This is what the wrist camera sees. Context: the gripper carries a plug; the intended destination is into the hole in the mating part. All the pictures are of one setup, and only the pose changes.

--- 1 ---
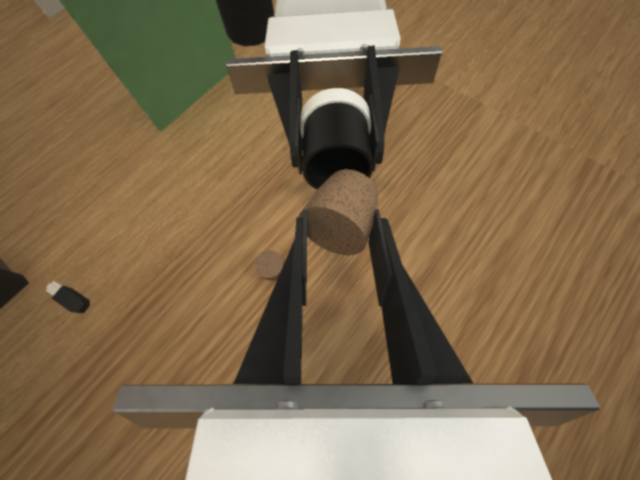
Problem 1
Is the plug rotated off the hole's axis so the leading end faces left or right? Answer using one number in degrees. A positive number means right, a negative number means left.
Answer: 24
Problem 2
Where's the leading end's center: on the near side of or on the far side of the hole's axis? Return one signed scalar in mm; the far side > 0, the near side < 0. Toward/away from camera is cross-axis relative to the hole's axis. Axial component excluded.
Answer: 4
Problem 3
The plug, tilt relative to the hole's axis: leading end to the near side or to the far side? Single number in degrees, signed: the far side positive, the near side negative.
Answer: 6
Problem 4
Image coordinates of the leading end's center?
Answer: (353, 189)
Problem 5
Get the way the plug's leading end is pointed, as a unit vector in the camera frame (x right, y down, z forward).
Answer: [0.42, -0.77, 0.49]

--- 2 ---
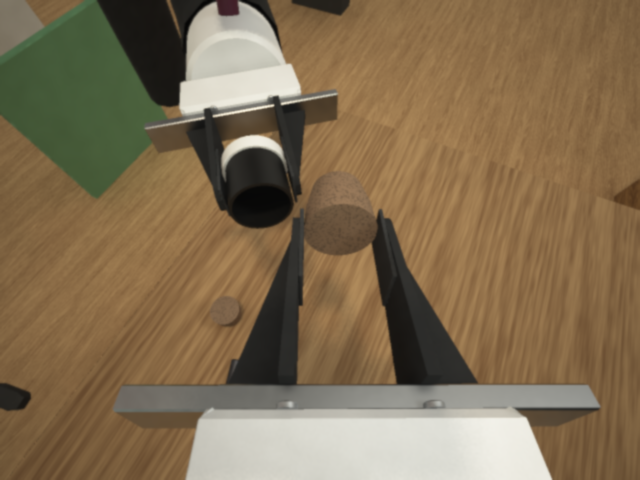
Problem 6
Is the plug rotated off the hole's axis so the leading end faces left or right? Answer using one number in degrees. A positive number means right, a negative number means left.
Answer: 12
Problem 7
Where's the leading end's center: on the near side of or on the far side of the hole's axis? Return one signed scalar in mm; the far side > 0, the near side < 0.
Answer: -6
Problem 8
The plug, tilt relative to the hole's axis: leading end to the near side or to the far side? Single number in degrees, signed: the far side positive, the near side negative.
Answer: 7
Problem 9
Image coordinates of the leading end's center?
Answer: (336, 192)
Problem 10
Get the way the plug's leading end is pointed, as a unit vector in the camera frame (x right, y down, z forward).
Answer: [-0.01, -0.74, 0.67]

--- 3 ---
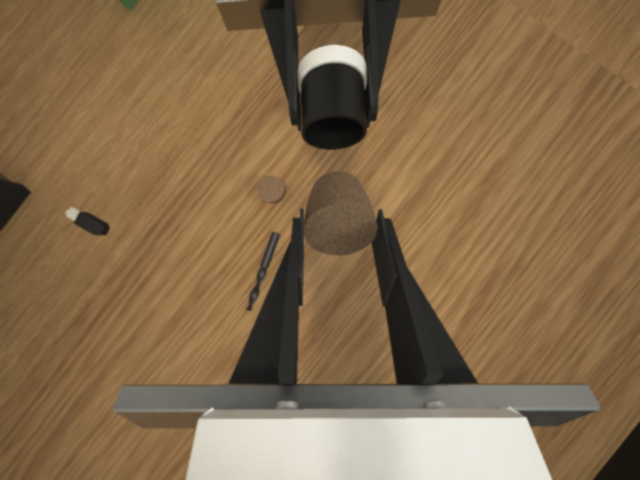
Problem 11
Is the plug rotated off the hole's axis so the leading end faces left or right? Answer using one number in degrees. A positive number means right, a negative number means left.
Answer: -2
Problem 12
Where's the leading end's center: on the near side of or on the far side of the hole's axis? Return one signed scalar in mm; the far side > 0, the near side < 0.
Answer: -3
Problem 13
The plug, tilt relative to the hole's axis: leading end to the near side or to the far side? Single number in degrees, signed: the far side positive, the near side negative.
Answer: 31
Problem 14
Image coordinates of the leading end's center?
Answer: (336, 192)
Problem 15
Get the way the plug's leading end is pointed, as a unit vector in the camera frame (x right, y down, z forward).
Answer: [-0.01, -0.74, 0.67]

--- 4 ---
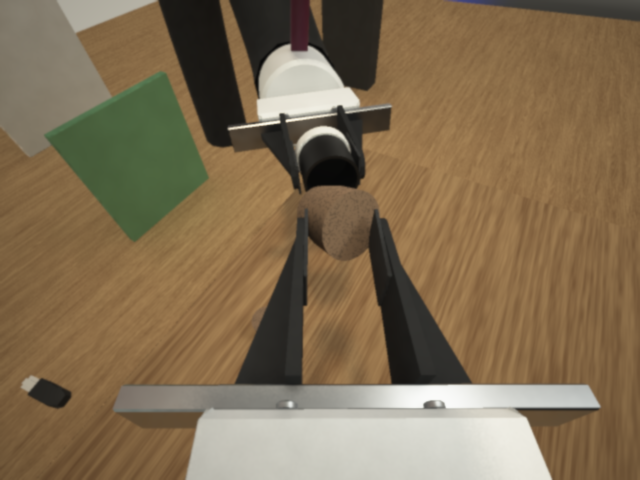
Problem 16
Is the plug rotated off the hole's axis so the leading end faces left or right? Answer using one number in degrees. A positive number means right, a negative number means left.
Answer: -28
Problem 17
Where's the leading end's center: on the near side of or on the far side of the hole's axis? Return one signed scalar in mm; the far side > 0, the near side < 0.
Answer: -8
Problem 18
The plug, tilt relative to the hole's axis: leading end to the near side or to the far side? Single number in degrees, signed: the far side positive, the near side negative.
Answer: 10
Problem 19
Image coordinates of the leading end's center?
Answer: (318, 210)
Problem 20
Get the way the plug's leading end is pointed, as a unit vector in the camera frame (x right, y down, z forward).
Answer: [-0.54, -0.33, 0.77]

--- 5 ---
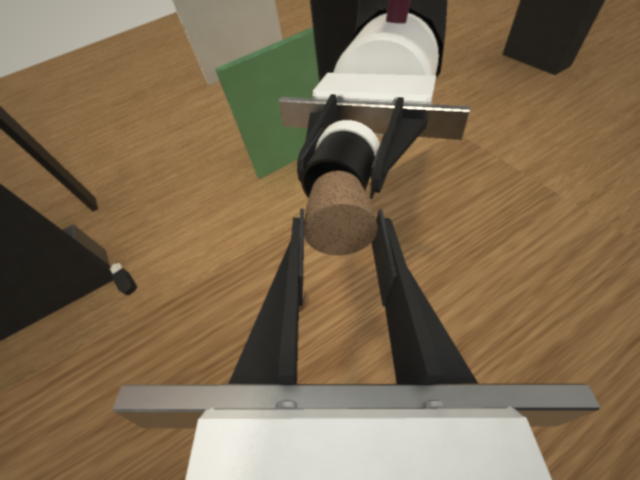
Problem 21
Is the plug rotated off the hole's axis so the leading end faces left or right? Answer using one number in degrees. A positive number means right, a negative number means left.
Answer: -18
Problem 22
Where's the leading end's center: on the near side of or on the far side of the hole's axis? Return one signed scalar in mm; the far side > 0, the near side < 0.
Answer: -4
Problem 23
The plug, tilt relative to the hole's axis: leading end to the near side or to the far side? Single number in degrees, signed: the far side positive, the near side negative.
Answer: 6
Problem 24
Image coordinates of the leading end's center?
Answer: (336, 192)
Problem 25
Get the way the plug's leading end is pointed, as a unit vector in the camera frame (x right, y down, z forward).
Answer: [-0.01, -0.74, 0.67]

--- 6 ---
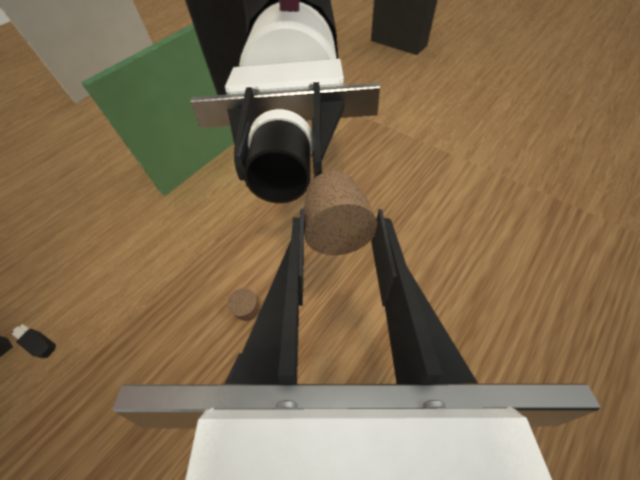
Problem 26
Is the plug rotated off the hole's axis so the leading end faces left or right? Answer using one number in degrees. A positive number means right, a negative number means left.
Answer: -6
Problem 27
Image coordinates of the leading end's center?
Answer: (331, 192)
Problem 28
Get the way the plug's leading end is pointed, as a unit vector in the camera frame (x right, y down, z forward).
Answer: [-0.12, -0.74, 0.66]

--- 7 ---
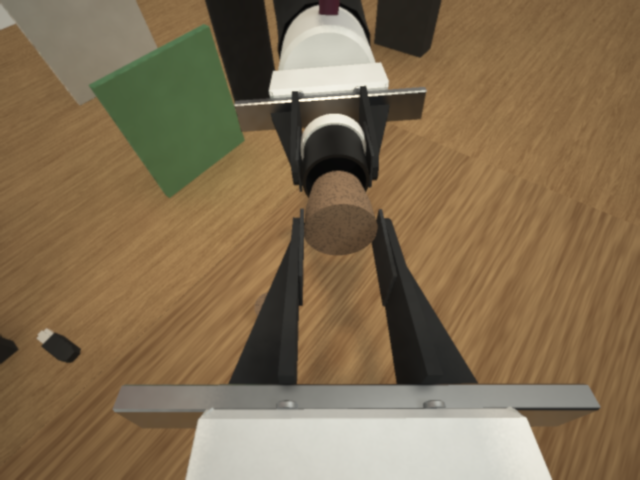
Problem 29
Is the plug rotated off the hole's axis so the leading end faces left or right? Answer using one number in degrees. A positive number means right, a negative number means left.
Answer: 0
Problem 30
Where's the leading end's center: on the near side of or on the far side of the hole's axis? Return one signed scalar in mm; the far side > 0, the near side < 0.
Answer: 0
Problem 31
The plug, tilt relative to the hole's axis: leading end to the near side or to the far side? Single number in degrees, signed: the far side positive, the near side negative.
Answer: 0
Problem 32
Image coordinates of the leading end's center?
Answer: (336, 192)
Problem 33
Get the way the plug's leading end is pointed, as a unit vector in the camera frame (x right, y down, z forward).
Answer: [-0.01, -0.74, 0.67]

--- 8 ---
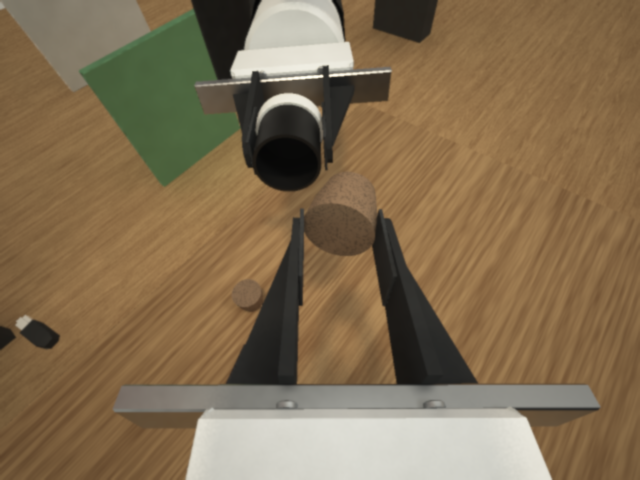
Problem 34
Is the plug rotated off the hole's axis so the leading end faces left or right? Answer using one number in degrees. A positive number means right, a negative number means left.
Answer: 16
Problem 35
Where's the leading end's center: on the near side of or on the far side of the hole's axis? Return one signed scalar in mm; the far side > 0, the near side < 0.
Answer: 8
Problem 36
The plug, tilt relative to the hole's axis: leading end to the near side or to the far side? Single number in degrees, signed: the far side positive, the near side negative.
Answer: 2
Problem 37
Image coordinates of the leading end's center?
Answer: (350, 192)
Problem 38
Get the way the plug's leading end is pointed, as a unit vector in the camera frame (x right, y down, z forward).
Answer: [0.27, -0.72, 0.64]
